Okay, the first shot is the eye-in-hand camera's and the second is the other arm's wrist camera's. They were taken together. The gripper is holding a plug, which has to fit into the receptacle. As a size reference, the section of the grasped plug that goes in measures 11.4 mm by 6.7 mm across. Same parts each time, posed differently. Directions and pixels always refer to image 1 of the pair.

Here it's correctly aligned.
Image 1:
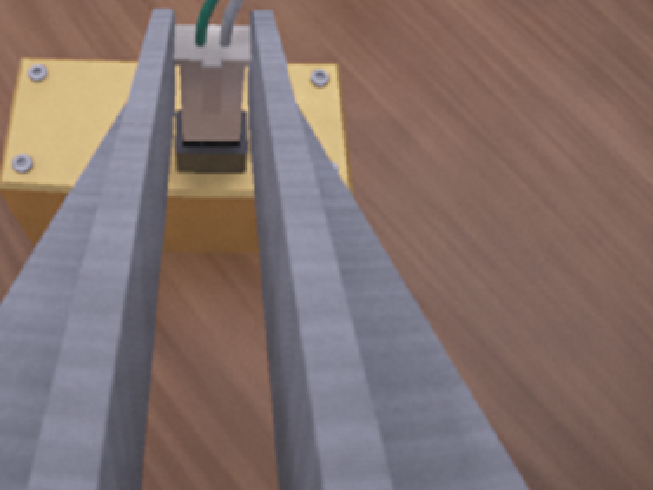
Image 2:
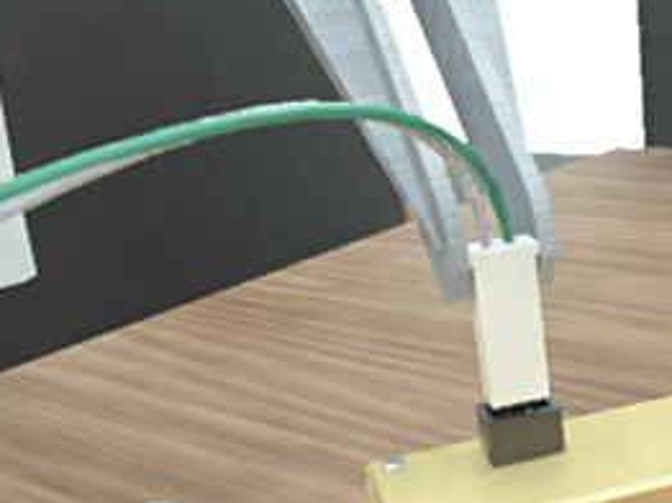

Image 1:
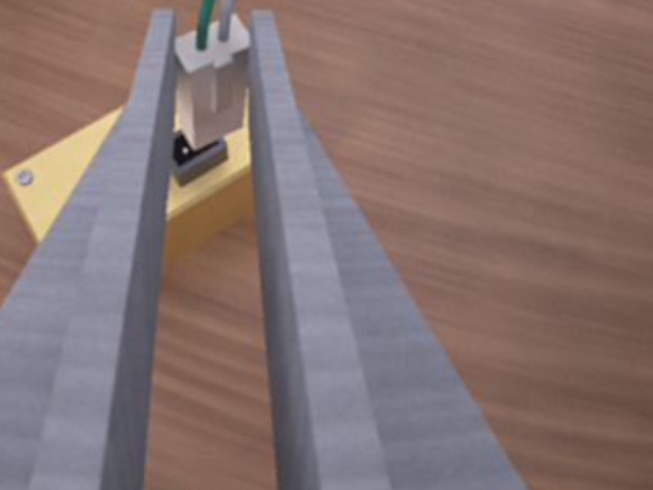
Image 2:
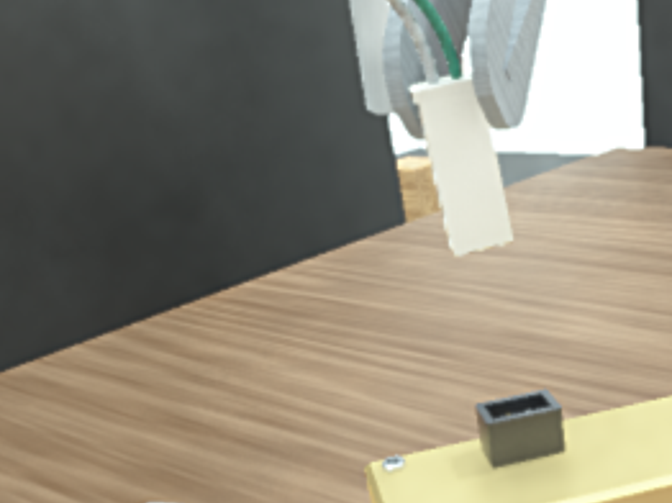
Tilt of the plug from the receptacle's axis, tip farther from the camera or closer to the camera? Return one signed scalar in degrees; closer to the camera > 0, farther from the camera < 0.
3.9

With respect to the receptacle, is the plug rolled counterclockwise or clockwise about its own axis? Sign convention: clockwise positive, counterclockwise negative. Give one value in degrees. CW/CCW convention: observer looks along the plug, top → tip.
4.4

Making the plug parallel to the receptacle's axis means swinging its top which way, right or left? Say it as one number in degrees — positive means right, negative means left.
-4.1

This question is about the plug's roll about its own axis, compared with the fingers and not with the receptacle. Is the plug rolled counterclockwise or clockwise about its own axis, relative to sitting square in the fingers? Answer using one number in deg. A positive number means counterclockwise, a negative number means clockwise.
28.3
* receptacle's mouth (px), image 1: x=192, y=143
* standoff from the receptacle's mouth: 0.0295 m

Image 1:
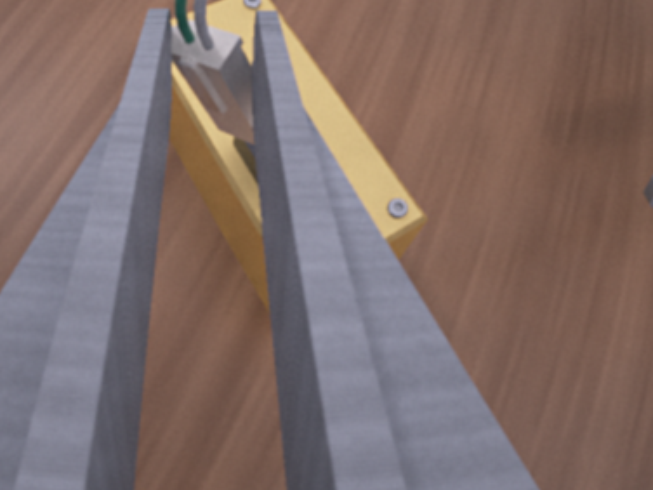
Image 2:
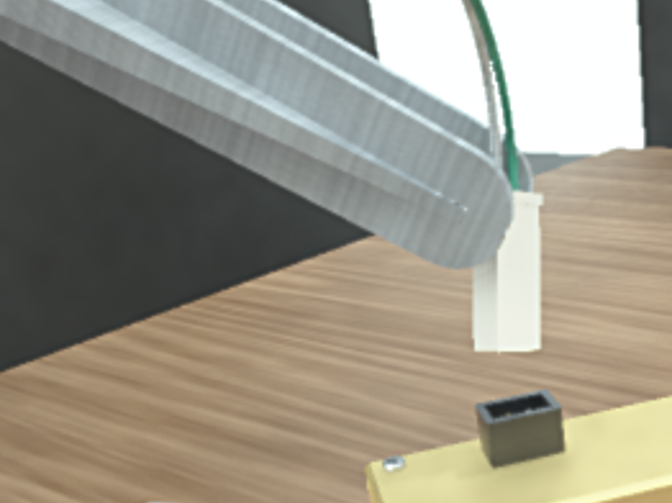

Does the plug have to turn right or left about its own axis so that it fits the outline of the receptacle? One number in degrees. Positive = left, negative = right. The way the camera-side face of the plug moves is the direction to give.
30.3

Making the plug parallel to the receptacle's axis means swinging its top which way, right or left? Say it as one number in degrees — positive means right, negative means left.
19.7

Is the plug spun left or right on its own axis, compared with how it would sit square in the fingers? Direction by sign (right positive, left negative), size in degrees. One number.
-32.1
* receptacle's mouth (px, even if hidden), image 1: x=270, y=139
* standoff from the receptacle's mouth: 0.0095 m

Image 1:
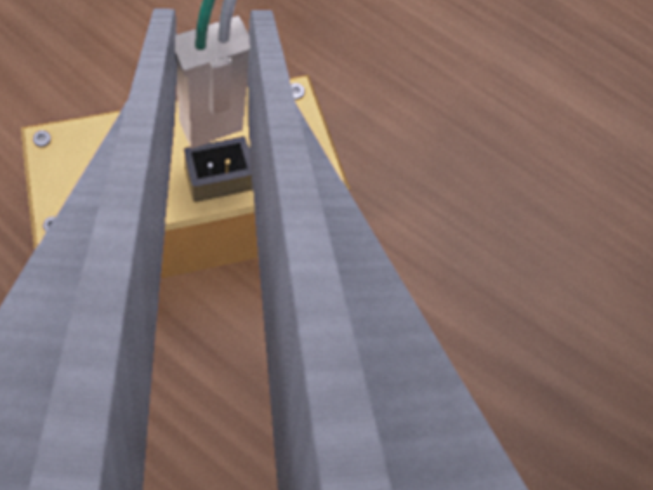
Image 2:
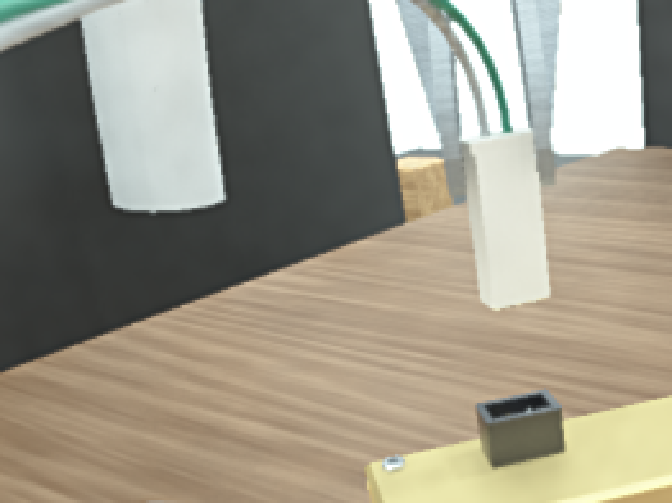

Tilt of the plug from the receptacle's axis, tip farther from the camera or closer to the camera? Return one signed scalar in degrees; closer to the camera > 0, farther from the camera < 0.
0.0

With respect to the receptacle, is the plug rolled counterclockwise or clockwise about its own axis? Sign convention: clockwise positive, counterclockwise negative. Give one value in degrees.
-8.7

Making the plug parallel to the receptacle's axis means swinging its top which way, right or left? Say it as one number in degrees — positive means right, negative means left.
0.0

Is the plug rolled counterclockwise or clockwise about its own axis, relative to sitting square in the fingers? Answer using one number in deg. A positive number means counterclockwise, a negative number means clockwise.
22.2
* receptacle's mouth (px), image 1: x=219, y=160
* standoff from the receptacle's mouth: 0.0204 m

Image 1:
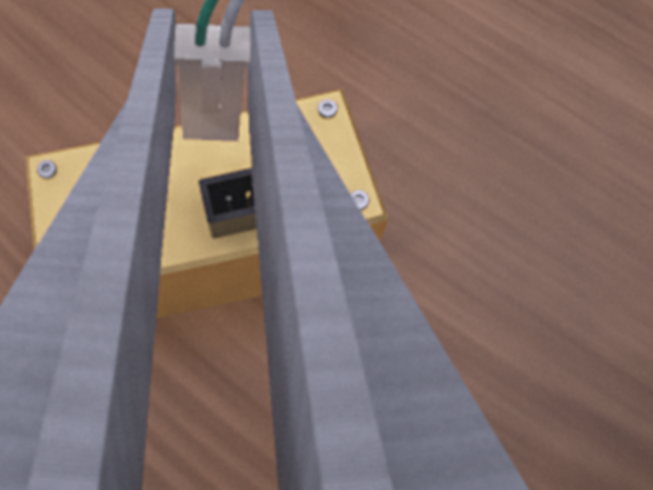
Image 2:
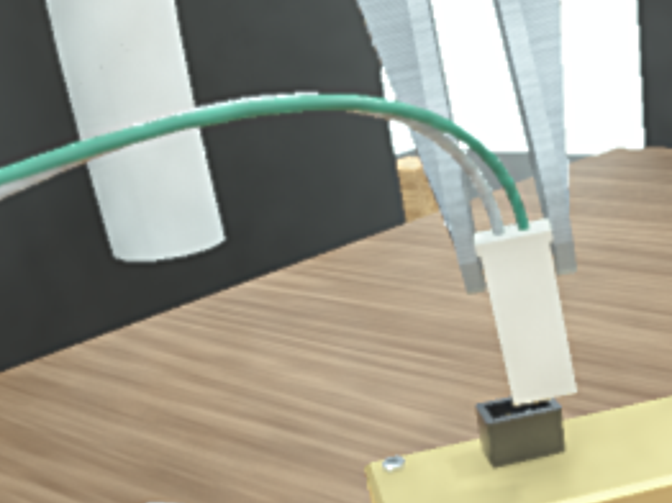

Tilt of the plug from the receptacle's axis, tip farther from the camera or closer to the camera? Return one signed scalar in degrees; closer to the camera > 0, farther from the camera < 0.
0.3

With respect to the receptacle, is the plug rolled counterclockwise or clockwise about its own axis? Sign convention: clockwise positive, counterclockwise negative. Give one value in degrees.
14.2

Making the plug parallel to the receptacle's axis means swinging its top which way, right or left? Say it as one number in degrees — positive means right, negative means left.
-5.2

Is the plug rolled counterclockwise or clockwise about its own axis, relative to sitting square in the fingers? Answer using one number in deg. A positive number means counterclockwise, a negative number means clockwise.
-2.0
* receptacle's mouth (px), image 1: x=238, y=193
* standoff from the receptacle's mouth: 0.0072 m
